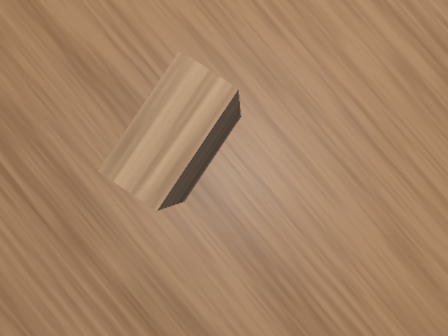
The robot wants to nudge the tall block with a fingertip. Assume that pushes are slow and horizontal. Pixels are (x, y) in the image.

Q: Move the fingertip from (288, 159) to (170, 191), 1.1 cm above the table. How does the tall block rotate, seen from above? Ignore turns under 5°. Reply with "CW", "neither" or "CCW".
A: CW
